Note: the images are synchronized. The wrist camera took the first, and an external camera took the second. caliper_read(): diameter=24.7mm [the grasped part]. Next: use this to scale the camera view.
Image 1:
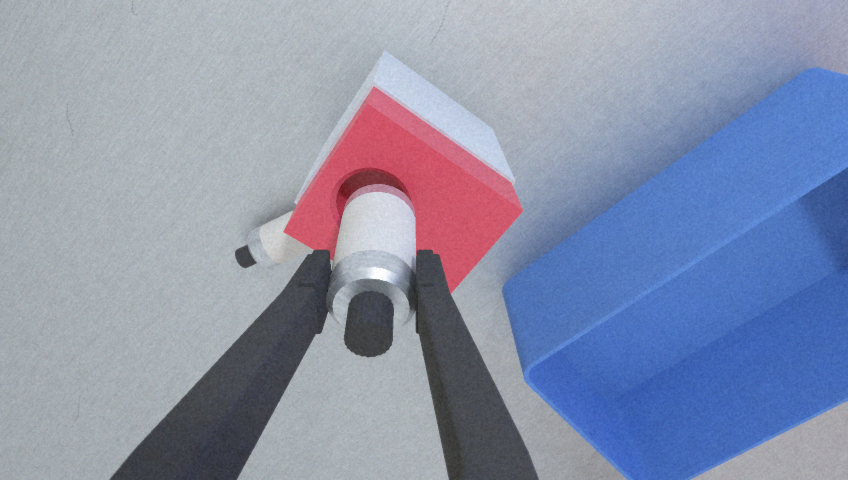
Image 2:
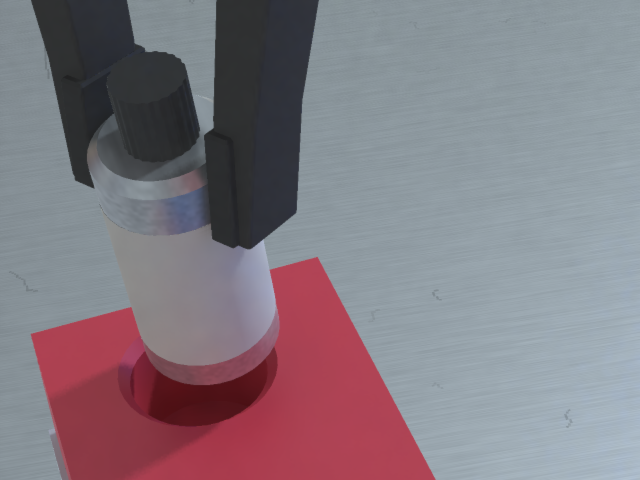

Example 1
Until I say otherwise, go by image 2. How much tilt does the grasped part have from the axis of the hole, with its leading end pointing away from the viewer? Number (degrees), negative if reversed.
5
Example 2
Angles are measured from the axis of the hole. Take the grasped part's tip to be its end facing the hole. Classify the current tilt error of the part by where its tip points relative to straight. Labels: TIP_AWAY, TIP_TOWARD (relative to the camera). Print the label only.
TIP_AWAY
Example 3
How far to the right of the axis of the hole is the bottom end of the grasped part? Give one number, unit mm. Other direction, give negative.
3.7
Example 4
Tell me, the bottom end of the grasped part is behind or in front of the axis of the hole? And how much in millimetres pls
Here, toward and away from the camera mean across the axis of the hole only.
in front, 1.7 mm
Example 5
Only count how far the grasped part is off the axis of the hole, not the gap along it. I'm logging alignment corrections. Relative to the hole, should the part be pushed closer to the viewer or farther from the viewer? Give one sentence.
It should be pushed farther from the viewer.
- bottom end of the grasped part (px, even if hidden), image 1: [379, 212]
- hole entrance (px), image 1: [370, 206]
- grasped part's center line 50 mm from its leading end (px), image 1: [371, 309]
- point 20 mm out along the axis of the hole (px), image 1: [366, 231]
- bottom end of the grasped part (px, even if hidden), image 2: [213, 338]
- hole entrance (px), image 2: [197, 367]
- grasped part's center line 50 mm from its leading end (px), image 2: [160, 133]
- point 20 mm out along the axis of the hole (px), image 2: [185, 287]
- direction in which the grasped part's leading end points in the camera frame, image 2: [0.11, 0.69, 0.72]
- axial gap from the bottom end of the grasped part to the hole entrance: 8.5 mm
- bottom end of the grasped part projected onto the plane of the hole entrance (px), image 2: [218, 371]
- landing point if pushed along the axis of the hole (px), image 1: [381, 202]
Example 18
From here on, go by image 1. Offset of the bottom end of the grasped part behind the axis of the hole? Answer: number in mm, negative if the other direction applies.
-2.1
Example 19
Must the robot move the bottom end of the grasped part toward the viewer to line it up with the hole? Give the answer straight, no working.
no
